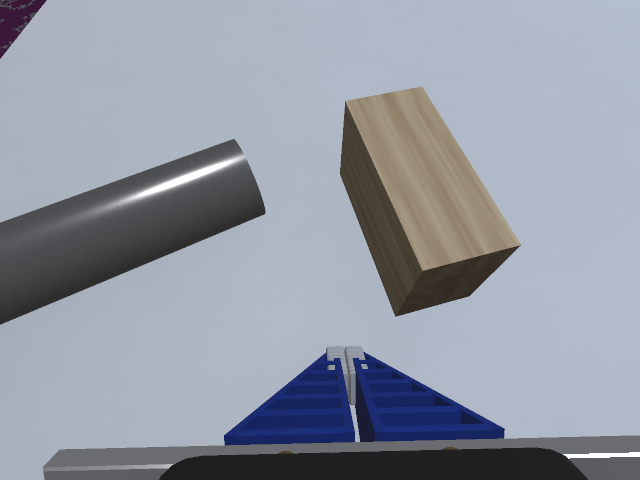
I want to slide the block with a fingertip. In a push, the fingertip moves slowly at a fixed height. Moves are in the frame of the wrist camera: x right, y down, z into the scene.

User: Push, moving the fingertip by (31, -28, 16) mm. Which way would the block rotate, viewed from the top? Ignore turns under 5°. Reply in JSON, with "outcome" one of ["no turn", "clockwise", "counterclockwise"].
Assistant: {"outcome": "counterclockwise"}

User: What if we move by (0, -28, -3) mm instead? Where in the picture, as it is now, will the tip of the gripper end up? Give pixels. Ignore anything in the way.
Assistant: (344, 287)
